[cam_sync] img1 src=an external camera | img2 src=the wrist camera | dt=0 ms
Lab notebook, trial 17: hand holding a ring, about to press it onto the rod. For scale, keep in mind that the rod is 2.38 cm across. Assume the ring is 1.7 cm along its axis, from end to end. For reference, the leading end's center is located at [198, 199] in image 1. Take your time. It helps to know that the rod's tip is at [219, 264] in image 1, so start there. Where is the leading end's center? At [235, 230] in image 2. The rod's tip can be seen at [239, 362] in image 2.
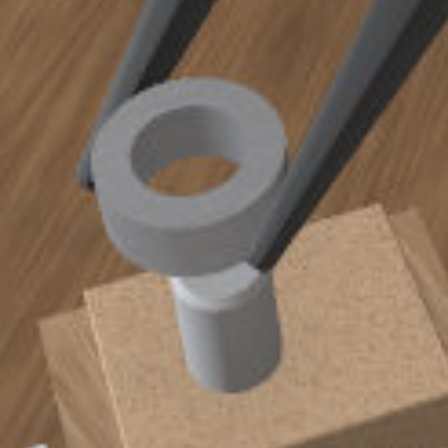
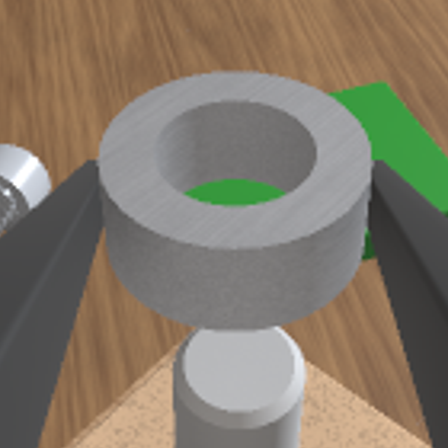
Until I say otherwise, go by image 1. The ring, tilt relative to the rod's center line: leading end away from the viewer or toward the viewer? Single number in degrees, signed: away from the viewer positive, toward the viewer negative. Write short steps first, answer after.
If it were straight, the ring would be seen about 42° from end-on
It's seen about 39° from end-on
Its upper end leans 42 - 39 = 3° toward the viewer, so its leading end points away from the viewer
=> 3
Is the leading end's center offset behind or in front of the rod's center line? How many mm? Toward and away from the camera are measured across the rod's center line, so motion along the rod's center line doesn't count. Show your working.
Image 1: leading end at [198, 199], rod at [219, 264]
Image 2: leading end at [235, 230], rod at [239, 362]
Let g be the gap along the axis, d the offset away from image 1's camera, and s the offset to the right in image 1
s ≈ -2.2 mm
In image 1 it looks 14.8 mm out along the axis: 0.64 g + 0.77 d = 14.8
In image 2 it looks 20.5 mm out along the axis: 0.59 g - 0.57 d - 0.57 s = 20.5
Solving: g = 28.4 mm, d = -4.4 mm
=> In front, 4.4 mm
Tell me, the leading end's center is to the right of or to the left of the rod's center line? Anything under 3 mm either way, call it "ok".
ok
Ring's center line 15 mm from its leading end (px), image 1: [189, 156]
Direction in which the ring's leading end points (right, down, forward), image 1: [0.03, 0.74, 0.68]
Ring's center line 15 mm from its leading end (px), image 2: [235, 160]
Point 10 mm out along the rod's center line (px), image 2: [240, 325]
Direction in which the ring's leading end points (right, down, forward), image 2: [0.00, 0.84, 0.55]
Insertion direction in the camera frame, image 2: [-0.02, 0.82, 0.58]
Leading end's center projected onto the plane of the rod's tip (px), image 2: [231, 340]
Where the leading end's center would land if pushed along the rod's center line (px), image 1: [212, 280]
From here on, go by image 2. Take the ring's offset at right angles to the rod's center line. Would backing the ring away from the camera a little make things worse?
Yes
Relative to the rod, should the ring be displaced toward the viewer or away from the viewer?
Toward the viewer
